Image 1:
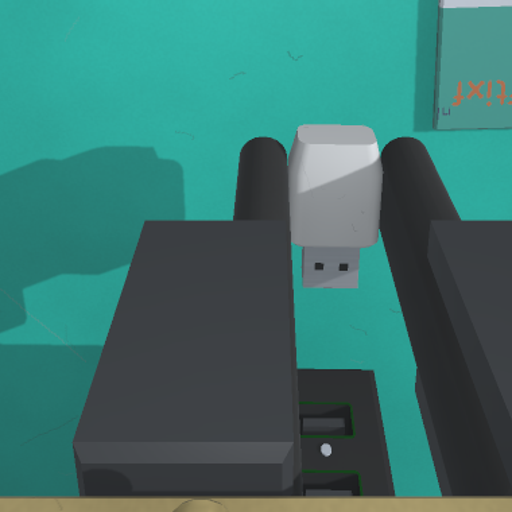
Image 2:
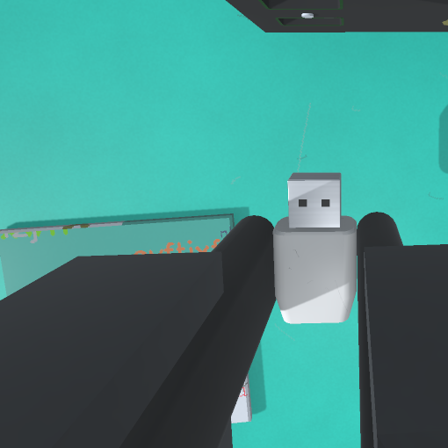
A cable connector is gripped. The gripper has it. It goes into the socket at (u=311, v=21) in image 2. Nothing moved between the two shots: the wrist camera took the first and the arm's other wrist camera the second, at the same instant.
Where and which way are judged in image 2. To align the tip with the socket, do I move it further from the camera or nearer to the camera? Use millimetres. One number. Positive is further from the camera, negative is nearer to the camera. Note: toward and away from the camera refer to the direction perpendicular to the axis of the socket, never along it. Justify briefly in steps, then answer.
Image 2: tip at x=315, y=175, socket at x=311, y=21
Image 1: tip at x=328, y=278, socket at x=323, y=419
Let g be the gap along the axis, d the offset away from image 2's camera, and s the offset to the right in image 2
s ≈ -0.1 mm
In image 2 it looks 30.9 mm out along the axis: 0.98 g + 0.2 d = 30.9
In image 1 it looks 22.4 mm out along the axis: 0.6 g + 0.8 d - 0.01 s = 22.4
Solving: g = 30.5 mm, d = 5.1 mm
Answer: -5.1
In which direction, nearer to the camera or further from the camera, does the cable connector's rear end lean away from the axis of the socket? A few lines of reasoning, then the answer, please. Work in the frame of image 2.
Tip at x=315, y=175
30 mm back along its center line: x=317, y=306
If it were straight, that would be at x=319, y=310
The difference has a component of 4.4 px further from the camera
At about 2.56 px/mm, that's 4.4 / 2.56 = 1.7 mm
Its rear end leans asin(1.7 / 30) = 3° that way, so its tip points nearer to the camera
Answer: further
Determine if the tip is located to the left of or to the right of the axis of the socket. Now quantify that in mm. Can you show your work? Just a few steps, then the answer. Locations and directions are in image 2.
Tip at x=315, y=175, socket at x=311, y=21
Gap along the axis ≈ 30.5 mm
Pushed straight in, it lands at x=310, y=27
Its miss has a component of 0.4 px to the left
Scale that way ≈ 5.2 px/mm
Offset = 0.4 / 5.2 = 0.1 mm
Answer: 0.1 mm left
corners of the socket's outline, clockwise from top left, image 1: x=295, y=403, x=349, y=404, x=353, y=436, x=296, y=435
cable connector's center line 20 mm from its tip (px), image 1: x=333, y=188
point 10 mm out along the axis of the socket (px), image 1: x=325, y=382
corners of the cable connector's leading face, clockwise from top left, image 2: x=292, y=172, x=341, y=172, x=340, y=179, x=287, y=179
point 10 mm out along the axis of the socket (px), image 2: x=312, y=75
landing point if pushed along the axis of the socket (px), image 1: x=324, y=395
